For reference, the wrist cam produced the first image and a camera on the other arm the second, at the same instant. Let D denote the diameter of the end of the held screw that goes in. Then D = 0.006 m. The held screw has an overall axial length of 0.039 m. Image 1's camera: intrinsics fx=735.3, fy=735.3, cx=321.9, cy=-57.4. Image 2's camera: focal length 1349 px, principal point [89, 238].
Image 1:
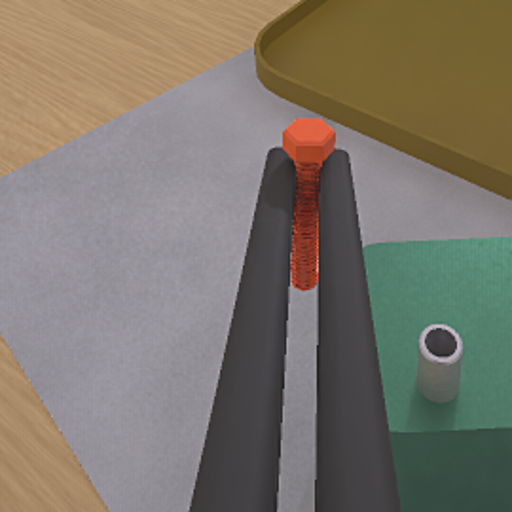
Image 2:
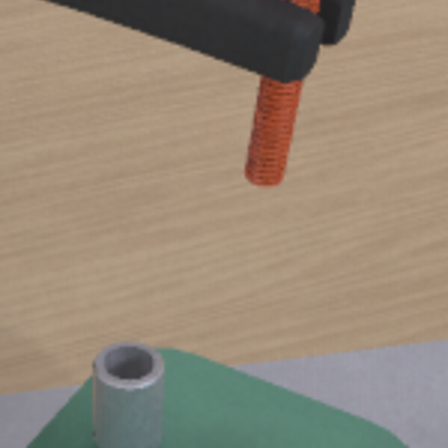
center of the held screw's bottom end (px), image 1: [304, 281]
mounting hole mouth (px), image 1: [440, 342]
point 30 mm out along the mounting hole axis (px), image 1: [448, 248]
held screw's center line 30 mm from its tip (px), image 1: [308, 167]
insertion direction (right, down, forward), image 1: [0.02, 0.90, 0.44]
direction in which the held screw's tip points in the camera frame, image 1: [-0.04, 0.94, 0.34]
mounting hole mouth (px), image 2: [128, 362]
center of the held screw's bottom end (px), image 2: [263, 175]
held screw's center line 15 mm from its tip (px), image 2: [279, 92]
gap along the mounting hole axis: 15.9 mm
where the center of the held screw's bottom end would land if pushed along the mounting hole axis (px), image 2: [256, 261]
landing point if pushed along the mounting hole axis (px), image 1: [306, 328]
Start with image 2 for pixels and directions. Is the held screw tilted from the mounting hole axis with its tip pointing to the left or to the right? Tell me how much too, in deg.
left, 4°
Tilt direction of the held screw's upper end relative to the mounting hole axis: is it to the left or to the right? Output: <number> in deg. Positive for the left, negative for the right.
-4
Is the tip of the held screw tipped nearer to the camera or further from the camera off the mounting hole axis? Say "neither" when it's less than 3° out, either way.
further
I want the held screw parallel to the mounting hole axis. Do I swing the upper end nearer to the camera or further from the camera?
further
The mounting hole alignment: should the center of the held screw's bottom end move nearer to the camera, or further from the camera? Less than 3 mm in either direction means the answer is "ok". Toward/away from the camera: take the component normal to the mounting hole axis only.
nearer
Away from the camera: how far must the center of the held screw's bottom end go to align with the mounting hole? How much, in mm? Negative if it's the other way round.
-25.0
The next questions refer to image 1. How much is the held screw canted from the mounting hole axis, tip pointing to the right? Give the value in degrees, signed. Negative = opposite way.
-3
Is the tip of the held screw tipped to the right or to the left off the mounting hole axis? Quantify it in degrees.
left, 3°
